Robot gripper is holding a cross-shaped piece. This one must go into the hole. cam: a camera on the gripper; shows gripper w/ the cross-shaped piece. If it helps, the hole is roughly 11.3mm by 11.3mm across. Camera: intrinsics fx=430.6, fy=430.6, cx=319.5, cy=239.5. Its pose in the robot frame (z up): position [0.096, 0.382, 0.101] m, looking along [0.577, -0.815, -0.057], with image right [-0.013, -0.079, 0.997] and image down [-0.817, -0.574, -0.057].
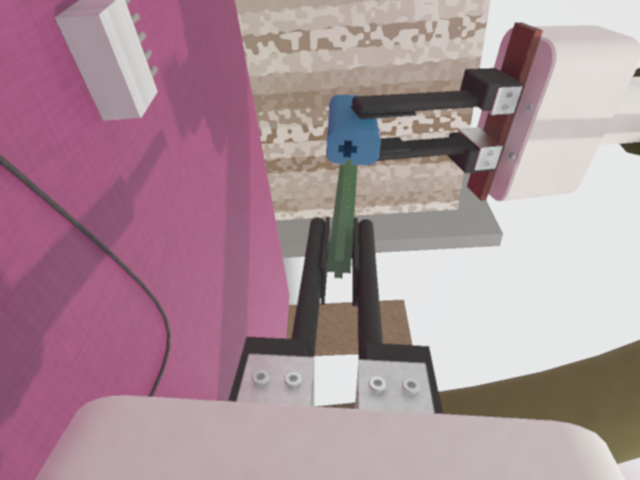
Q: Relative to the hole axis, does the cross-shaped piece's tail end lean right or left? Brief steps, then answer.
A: Tip at [348, 167]
50 mm back along its center line: [343, 222]
If it were straight, that would be at [349, 221]
The difference has a component of 6.3 px left
At about 2.19 px/mm, that's 6.3 / 2.19 = 2.9 mm
Its tail end leans asin(2.9 / 50) = 3° that way, so its tip points right
Answer: left
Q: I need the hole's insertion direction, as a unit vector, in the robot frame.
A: [0.96, -0.28, 0.03]
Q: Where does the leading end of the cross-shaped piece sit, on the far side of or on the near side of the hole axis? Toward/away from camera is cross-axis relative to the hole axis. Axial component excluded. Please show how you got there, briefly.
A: Tip at [348, 167], hole at [347, 149]
Gap along the axis ≈ 25.0 mm
Pushed straight in, it lands at [348, 146]
Its miss has a component of 2.1 px to the near side
Scale that way ≈ 1.54 px/mm
Offset = 2.1 / 1.54 = 1.4 mm
Answer: near side
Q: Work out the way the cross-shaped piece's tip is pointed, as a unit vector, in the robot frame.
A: [0.96, -0.27, 0.09]
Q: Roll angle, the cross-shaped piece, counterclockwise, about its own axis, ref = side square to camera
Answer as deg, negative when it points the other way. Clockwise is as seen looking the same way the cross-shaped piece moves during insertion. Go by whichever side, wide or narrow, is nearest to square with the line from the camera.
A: 2
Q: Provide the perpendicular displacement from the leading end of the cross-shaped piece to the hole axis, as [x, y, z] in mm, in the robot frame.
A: [-0.4, -1.3, -0.3]
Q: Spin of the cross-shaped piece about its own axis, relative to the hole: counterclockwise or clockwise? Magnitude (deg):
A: 2 deg counterclockwise
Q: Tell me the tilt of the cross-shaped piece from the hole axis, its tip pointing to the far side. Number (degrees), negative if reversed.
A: -1
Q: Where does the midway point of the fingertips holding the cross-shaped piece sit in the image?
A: [341, 234]
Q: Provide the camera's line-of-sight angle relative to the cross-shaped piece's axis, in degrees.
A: 30
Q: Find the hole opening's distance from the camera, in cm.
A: 26.2 cm
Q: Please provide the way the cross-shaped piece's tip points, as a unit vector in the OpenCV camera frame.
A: [0.10, -0.63, 0.77]
